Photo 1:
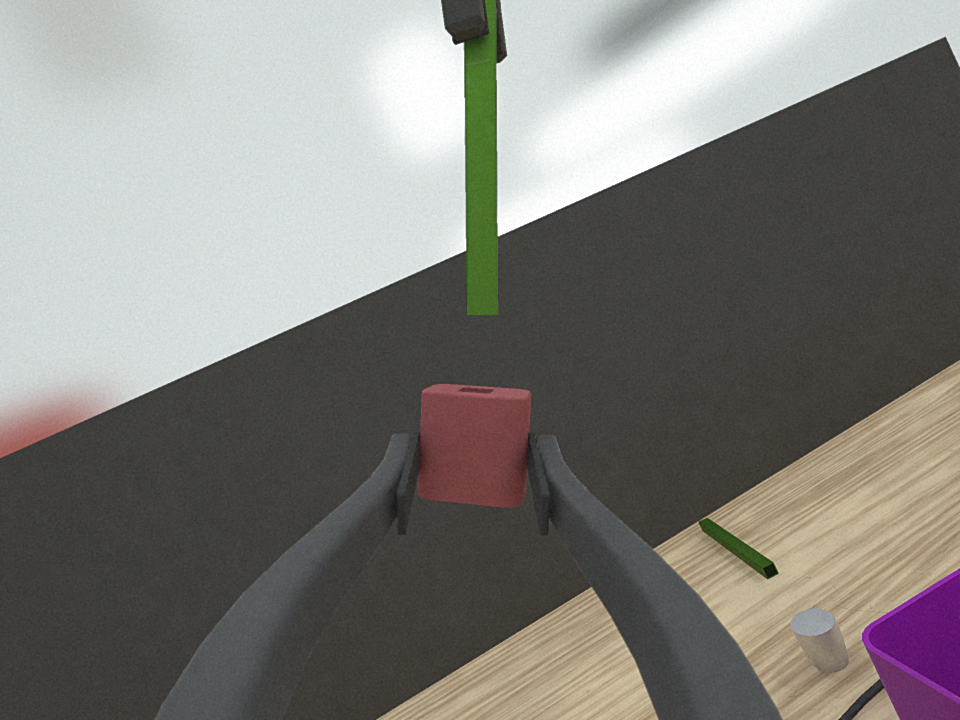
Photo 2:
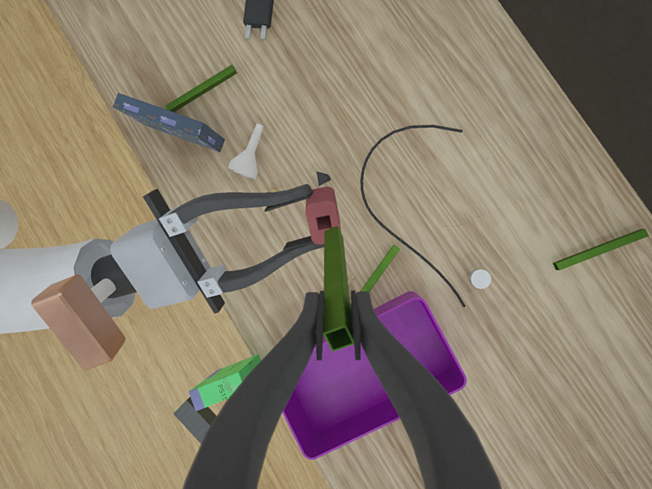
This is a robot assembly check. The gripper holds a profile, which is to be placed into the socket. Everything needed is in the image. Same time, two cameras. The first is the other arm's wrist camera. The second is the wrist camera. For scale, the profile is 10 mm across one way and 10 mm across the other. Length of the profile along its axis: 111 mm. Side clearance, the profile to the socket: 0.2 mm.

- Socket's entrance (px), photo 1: [476, 390]
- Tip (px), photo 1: [482, 315]
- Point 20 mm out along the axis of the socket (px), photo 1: [479, 327]
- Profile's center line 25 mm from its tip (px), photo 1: [481, 237]
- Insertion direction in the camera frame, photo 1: [-0.05, 1.00, 0.07]
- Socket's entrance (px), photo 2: [323, 222]
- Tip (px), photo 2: [333, 234]
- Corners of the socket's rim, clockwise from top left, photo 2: [315, 217], [329, 215], [332, 227], [318, 230]
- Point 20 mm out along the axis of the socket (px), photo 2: [324, 234]
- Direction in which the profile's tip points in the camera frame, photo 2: [0.00, -0.39, 0.92]
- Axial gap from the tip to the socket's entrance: 24 mm
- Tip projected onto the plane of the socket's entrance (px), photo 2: [332, 220]
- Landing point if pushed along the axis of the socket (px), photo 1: [478, 387]
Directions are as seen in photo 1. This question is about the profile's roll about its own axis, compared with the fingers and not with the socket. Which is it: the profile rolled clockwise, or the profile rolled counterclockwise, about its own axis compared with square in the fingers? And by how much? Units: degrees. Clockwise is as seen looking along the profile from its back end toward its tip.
22° counterclockwise
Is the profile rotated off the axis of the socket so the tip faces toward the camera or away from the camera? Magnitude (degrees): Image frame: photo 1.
0°
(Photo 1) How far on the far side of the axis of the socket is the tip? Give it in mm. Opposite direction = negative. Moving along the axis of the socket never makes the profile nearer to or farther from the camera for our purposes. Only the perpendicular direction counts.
7
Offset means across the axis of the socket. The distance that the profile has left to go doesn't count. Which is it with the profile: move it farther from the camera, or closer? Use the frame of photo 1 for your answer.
Move it closer to the camera, 7 mm.
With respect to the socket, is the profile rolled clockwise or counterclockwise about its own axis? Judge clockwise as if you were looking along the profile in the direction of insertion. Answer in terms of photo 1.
Counterclockwise
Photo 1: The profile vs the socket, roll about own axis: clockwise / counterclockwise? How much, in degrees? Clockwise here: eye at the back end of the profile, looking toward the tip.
12° counterclockwise
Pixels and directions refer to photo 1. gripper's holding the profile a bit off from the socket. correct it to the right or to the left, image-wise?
to the left
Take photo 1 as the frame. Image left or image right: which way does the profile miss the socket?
Image right
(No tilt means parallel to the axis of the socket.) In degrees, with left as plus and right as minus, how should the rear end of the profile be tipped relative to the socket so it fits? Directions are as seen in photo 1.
-3°
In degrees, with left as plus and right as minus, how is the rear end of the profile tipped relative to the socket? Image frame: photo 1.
+3°
